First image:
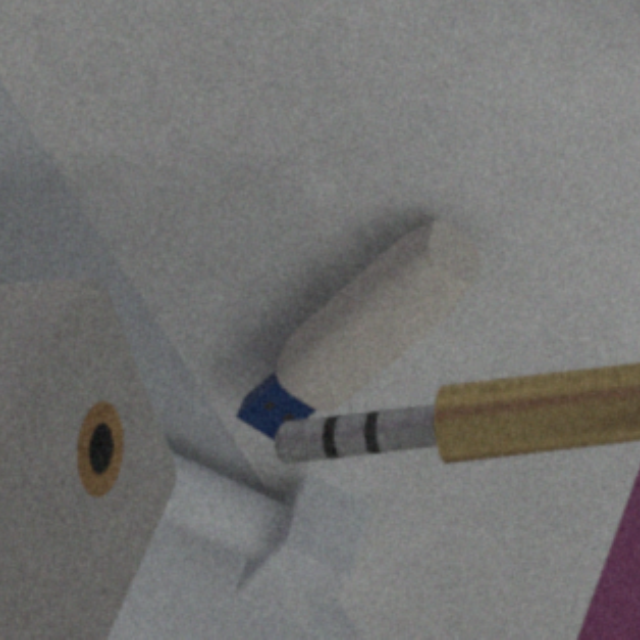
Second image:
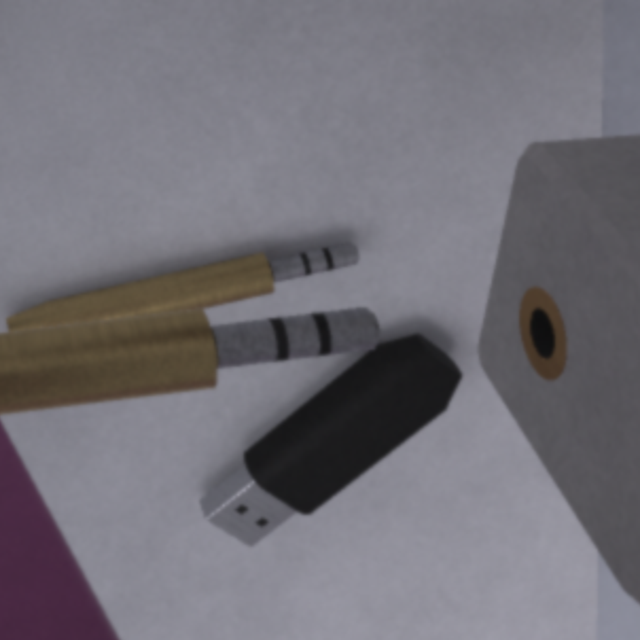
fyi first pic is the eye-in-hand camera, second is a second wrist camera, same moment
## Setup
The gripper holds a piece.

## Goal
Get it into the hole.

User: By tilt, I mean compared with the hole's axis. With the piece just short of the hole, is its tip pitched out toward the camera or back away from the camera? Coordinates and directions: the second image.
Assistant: Out toward the camera
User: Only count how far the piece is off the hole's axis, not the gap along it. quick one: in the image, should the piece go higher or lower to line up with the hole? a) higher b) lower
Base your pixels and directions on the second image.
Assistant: b
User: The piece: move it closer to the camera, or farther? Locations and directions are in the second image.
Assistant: Farther
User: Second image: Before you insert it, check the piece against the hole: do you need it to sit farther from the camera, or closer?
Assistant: Farther
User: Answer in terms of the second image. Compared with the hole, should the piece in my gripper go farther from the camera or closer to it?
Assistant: It should go farther from the camera.
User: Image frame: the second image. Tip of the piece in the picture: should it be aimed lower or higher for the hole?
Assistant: lower
